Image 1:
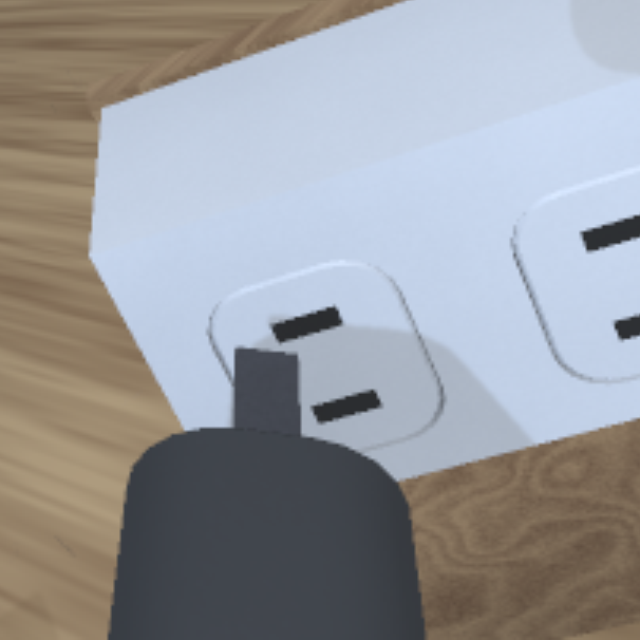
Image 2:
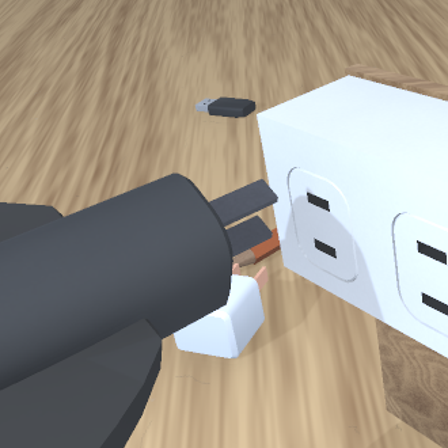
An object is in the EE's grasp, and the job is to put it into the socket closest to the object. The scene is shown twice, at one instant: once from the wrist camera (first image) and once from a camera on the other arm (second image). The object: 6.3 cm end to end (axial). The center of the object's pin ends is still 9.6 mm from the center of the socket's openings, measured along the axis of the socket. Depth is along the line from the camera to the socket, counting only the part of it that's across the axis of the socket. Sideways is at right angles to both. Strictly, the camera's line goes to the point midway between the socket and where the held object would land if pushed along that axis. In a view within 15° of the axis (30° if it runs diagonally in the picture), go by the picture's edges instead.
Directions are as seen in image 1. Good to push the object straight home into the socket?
No. Tilt the object's tail end 5° to the right, pivoting on its tip. Roll it 26° anticlockwise, as seen from its tail end. Shift the object 7.4 mm to the right and 5.7 mm away from the viewer. Then guide it straight in.
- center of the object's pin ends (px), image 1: (261, 398)
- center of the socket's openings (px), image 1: (327, 366)
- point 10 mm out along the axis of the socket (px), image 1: (339, 437)
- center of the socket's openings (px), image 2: (321, 225)
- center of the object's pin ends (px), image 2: (268, 208)
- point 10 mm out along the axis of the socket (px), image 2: (287, 245)
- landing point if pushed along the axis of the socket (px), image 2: (301, 190)
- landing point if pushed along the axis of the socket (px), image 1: (254, 332)
